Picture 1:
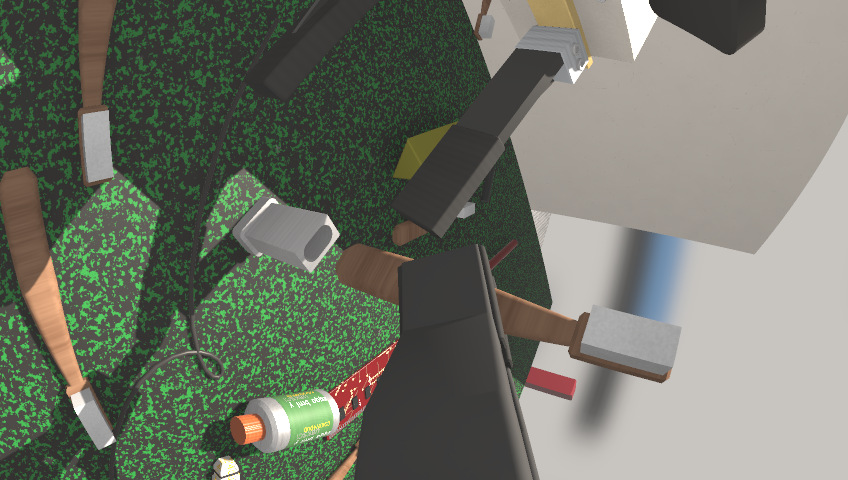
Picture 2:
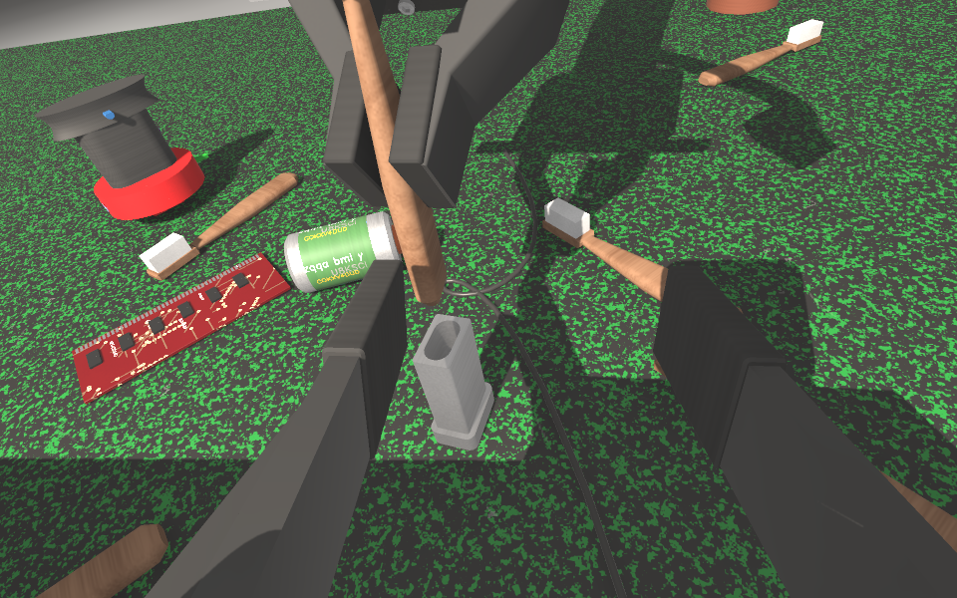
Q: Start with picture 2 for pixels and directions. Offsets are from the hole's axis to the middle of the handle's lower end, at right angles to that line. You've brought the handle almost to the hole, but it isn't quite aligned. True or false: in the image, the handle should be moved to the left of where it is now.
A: True
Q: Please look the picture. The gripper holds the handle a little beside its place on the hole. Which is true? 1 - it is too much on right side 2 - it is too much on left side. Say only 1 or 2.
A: 1
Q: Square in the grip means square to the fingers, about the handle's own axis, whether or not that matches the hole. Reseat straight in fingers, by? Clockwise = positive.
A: +6°
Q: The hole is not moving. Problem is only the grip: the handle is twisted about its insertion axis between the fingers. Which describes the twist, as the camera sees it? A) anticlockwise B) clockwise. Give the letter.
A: A
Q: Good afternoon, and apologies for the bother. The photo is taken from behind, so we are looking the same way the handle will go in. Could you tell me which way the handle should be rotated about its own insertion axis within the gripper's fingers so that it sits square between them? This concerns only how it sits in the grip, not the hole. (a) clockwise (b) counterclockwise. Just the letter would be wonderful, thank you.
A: a
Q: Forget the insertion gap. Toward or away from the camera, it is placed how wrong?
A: Too far away from the camera
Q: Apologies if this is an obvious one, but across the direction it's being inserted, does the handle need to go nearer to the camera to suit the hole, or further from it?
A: nearer
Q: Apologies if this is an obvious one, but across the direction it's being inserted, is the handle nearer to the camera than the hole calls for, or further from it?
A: further
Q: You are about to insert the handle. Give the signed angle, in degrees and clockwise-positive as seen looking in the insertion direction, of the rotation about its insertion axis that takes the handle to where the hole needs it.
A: +10°
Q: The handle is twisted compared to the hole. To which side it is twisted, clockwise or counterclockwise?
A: Counterclockwise
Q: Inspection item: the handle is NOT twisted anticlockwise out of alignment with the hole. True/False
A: False
